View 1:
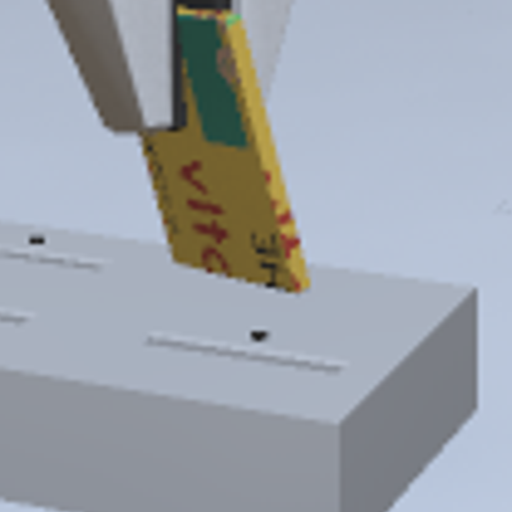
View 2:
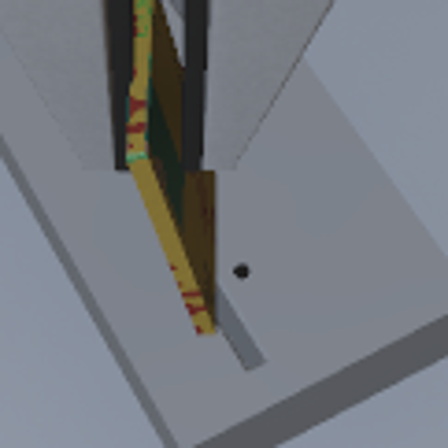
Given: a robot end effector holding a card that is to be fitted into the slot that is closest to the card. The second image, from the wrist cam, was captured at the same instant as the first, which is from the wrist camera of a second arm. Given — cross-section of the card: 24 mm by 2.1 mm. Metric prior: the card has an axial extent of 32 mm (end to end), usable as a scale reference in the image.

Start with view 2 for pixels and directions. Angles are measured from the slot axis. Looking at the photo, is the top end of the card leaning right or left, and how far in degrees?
Left, 9.0°
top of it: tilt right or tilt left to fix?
right
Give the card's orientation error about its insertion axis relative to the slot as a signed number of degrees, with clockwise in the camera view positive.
27.8°
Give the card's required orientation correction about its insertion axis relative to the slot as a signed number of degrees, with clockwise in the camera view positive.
-27.8°
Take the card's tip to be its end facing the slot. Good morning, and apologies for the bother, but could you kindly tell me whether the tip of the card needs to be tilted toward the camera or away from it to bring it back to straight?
Away
